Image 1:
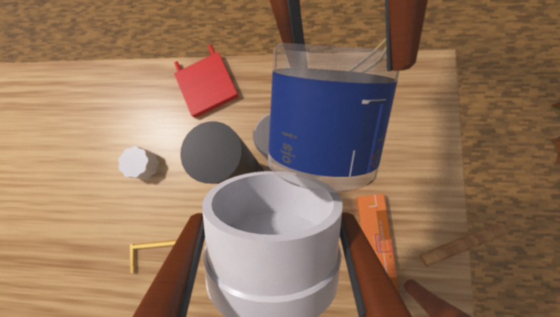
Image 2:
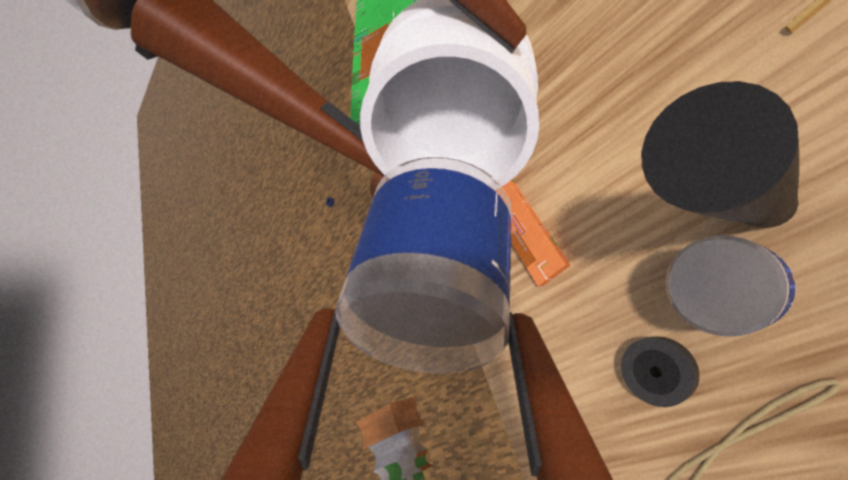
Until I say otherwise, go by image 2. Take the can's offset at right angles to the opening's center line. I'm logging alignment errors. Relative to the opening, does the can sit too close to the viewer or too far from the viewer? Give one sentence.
It sits too far from the viewer.
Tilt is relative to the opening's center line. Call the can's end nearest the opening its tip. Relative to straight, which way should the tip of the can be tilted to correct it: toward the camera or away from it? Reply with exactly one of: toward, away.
away
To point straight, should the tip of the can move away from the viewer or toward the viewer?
away
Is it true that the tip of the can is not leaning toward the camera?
No
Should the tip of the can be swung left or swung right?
It should be swung left.
